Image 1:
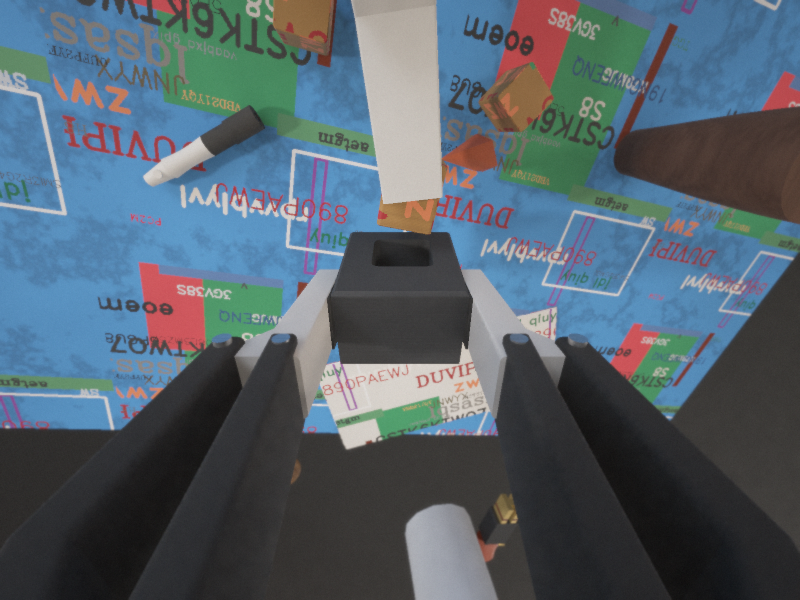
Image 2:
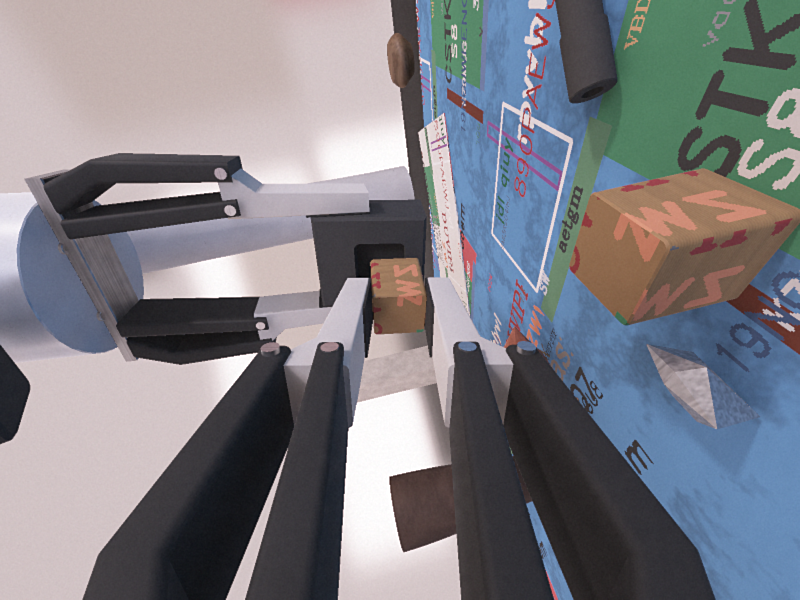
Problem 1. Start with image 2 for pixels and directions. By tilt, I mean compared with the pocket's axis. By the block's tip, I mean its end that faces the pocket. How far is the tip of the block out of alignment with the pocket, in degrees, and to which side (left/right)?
3 degrees, left

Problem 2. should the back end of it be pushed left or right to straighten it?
left

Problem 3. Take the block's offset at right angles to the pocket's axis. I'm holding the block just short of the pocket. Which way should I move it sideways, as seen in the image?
Left.

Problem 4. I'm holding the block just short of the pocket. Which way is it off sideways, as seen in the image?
Right.

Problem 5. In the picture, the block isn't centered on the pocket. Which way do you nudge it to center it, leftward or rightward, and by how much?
Leftward, 7.1 mm

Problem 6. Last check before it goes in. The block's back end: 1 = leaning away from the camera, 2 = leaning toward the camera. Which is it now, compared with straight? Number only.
1
